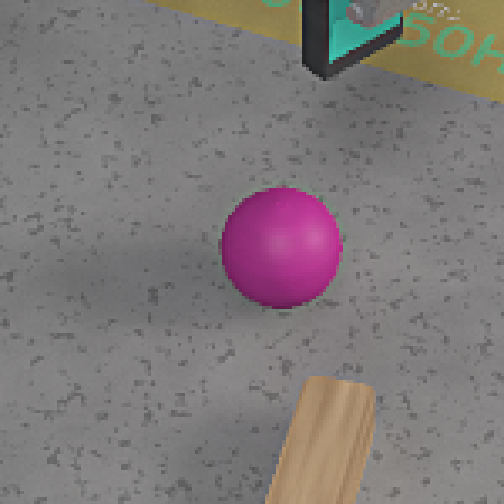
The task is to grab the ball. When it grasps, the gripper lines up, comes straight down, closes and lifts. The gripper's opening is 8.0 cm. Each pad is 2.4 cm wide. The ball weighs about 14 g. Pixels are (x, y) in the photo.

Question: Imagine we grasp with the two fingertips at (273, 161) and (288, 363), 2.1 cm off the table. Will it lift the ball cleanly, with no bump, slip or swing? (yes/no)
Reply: yes
